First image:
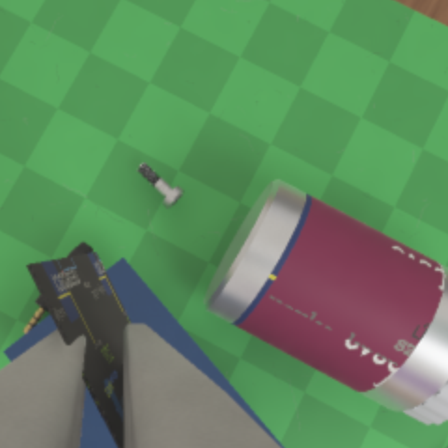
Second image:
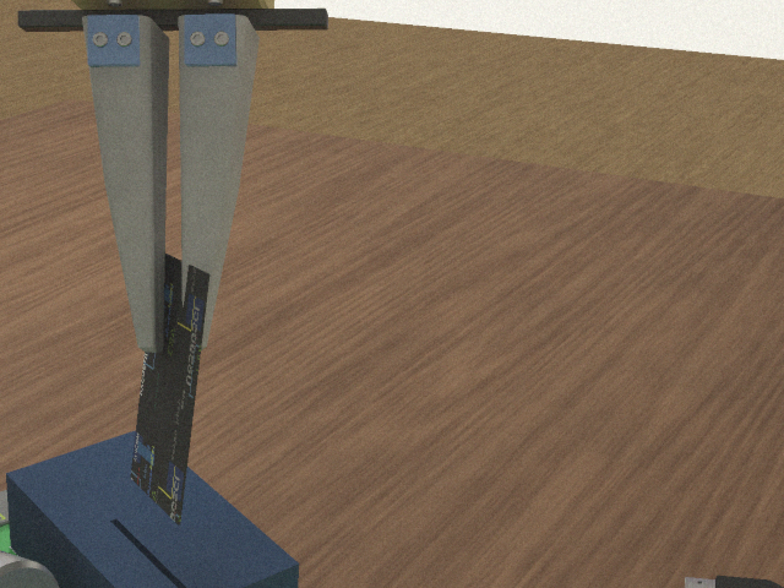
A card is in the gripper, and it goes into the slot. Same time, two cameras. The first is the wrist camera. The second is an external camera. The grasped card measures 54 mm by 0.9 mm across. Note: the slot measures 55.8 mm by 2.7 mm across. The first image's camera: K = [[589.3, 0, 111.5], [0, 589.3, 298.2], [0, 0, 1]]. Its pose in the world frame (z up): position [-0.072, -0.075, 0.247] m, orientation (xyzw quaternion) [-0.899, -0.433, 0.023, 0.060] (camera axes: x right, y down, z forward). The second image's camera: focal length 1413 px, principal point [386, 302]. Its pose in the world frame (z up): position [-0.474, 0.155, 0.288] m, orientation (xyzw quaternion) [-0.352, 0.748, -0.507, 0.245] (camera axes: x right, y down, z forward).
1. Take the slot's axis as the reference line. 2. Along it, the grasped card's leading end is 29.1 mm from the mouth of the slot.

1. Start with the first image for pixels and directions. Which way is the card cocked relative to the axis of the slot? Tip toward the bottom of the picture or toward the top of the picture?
Up
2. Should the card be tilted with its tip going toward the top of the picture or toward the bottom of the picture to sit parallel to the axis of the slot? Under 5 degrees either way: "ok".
Down
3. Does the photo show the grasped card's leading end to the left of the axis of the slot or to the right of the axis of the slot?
Left
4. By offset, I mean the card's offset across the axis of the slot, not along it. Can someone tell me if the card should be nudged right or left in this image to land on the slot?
It should be nudged right.
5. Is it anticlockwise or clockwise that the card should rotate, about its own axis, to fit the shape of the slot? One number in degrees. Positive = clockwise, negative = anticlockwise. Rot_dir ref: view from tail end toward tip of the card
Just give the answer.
-14
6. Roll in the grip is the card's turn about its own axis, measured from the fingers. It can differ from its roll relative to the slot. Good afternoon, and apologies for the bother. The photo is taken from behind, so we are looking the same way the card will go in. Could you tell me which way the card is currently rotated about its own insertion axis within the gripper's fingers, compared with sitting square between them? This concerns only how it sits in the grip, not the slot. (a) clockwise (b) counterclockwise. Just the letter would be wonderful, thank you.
b
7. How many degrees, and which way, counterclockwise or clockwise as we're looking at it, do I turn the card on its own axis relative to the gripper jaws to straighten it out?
29 degrees clockwise
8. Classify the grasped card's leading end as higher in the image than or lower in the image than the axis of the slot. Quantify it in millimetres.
Higher, 5.8 mm
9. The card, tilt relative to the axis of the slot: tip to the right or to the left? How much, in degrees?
Right, 4 degrees
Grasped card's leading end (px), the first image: [129, 321]
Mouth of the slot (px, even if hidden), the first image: [137, 349]
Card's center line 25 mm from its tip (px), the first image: [121, 333]
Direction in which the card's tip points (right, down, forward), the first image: [0.13, -0.11, 0.99]
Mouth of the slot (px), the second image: [151, 557]
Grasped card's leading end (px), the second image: [154, 500]
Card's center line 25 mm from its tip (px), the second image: [162, 432]
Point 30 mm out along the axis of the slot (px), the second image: [150, 489]
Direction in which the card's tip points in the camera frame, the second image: [-0.13, 0.98, 0.14]
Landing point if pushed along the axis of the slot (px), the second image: [154, 567]
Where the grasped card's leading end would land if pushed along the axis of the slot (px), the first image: [132, 334]
